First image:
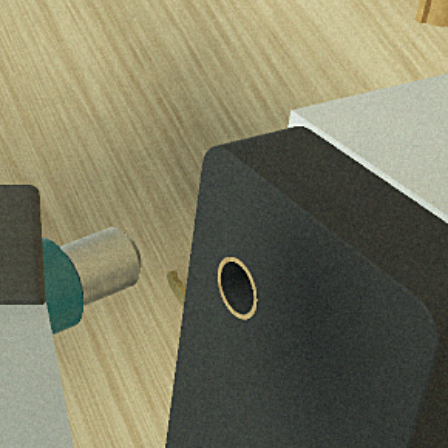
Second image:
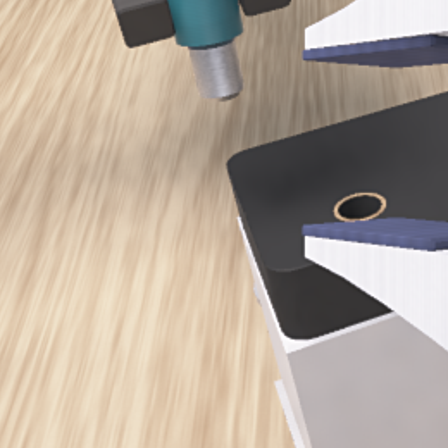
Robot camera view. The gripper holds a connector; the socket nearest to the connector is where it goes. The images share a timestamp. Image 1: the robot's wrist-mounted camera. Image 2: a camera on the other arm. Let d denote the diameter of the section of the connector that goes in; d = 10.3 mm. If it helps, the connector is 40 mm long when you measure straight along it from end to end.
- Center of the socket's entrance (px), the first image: (237, 288)
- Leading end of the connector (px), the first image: (128, 253)
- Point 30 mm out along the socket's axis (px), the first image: (102, 328)
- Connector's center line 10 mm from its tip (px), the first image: (77, 274)
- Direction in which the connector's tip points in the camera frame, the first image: [0.86, -0.32, 0.41]
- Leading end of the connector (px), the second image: (223, 96)
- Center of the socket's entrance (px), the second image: (359, 207)
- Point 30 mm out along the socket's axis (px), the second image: (337, 93)
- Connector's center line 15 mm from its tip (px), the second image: (209, 31)
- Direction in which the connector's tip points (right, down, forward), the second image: [0.14, 0.92, 0.37]
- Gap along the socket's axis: 32.4 mm
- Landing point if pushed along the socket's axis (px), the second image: (255, 217)
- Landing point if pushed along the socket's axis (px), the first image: (287, 209)
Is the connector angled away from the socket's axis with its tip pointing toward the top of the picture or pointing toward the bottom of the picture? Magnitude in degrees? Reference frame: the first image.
5.6 degrees up
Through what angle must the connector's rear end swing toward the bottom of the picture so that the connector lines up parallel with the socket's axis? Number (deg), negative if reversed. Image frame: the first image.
-5.6
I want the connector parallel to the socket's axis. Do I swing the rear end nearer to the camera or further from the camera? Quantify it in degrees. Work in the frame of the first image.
2.2 degrees further
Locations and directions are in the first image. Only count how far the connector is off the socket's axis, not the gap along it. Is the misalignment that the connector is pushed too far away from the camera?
No
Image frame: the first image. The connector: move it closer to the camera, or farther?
Farther
